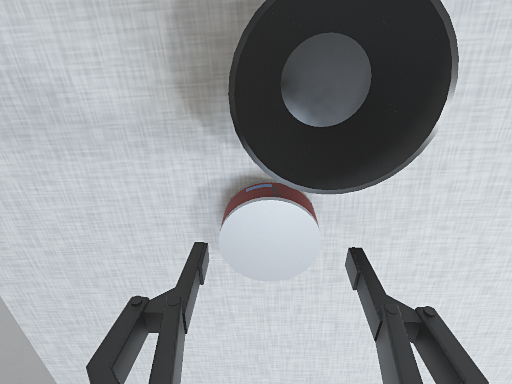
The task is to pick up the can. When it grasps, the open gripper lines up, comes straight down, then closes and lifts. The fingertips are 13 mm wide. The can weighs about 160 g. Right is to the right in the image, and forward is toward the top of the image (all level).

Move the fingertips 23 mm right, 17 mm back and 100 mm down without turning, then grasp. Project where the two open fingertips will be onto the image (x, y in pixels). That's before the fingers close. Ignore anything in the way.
(256, 191) and (343, 193)

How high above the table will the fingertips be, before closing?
9 mm

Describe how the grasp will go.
A finger hits the can on the way in.

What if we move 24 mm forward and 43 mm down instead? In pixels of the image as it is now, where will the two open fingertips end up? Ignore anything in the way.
(217, 177) and (335, 180)

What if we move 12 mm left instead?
(186, 251) and (323, 255)

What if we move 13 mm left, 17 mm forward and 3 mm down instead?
(181, 222) and (323, 226)

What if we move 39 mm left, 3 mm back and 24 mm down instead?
(153, 228) and (273, 232)
